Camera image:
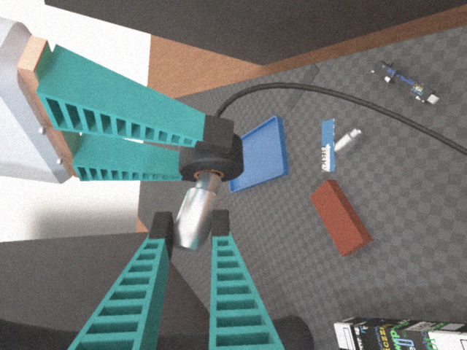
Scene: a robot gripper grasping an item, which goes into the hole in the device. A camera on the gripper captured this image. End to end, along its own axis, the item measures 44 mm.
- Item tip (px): (211, 175)
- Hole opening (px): (208, 175)
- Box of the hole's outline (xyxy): [197, 171, 220, 179]
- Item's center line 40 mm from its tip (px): (187, 241)
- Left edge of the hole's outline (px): (197, 175)
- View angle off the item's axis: 63°
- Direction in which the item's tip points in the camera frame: [0.27, -0.83, 0.49]
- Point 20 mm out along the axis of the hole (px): (209, 208)
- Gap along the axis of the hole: 1.8 mm
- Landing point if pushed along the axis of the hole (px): (211, 172)
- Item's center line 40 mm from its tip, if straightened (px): (212, 246)
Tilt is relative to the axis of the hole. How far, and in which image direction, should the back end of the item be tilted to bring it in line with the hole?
18° to the right
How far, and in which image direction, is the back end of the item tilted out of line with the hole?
18° to the left
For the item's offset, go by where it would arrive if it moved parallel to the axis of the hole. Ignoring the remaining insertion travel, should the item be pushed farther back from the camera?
Yes.
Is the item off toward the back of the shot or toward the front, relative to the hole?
Toward the front
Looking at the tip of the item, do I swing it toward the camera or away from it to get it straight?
Toward
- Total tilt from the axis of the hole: 20°
